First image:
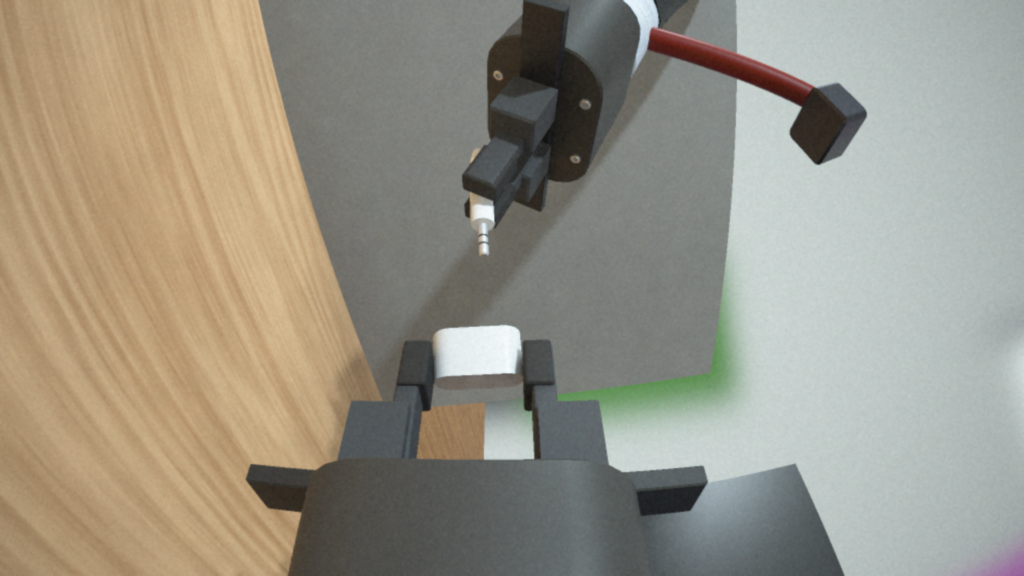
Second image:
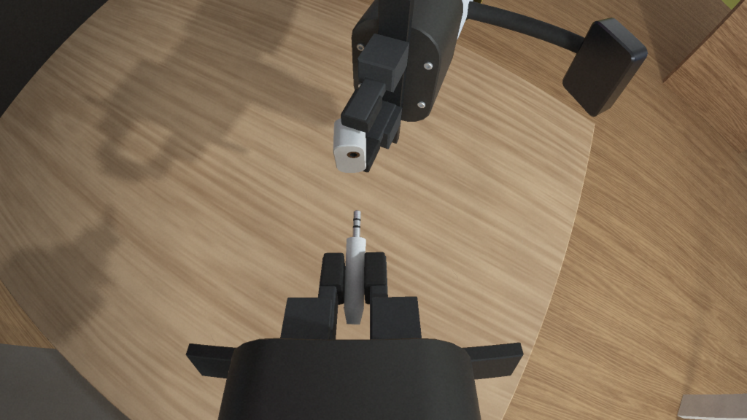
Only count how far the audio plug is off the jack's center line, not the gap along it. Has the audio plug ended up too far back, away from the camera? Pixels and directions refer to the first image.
No
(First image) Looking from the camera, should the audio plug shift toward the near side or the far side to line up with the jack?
Far side
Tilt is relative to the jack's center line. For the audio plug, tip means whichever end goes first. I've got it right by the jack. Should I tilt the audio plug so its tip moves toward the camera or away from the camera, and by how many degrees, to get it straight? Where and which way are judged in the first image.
Tip away from the camera, 2°
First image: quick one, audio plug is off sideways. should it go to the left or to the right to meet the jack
to the right
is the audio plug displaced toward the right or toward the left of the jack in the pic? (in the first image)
toward the left
